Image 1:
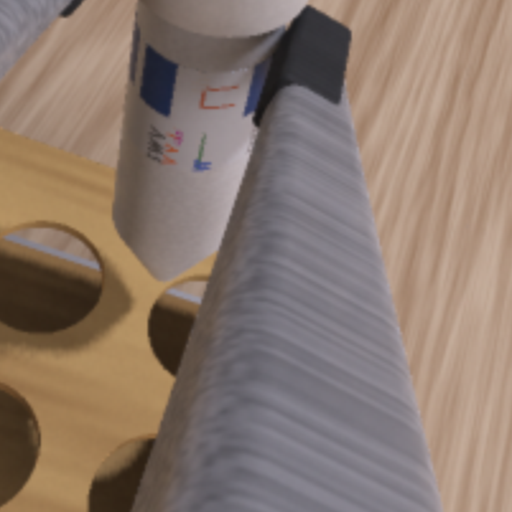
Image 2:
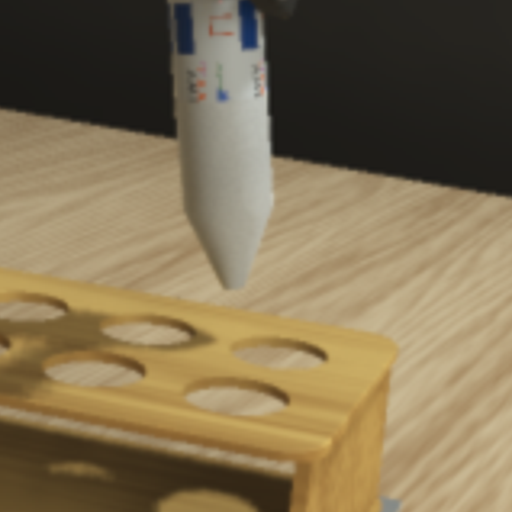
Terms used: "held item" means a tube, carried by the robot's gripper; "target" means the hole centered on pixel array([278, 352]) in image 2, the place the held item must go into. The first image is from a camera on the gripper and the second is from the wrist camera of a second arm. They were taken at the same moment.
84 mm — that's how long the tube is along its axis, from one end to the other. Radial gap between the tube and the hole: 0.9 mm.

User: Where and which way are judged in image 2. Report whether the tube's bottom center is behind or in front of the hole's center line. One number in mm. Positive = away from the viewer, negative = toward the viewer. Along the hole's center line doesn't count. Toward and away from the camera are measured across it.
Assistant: +4.3
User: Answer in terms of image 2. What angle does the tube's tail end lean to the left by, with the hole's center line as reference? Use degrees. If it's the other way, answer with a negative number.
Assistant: +8.8
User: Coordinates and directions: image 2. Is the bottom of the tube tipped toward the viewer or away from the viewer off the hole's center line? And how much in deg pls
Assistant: 3.0° toward
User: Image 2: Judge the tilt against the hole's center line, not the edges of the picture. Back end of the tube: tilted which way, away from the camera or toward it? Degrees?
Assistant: Away from the camera, 3.0°
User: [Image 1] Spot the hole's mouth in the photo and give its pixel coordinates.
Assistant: (207, 329)
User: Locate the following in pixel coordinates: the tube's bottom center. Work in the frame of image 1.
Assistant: (164, 269)
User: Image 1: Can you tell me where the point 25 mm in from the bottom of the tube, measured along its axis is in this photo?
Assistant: (180, 182)
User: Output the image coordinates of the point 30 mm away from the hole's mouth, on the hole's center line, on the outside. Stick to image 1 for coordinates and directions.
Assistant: (259, 246)
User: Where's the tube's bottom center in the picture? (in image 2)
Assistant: (233, 286)
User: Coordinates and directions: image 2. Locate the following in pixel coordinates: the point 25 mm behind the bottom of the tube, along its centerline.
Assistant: (225, 172)
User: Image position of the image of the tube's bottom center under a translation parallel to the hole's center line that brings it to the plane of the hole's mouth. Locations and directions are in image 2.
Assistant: (228, 341)
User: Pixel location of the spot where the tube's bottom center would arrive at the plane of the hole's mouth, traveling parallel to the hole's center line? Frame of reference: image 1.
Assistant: (146, 302)
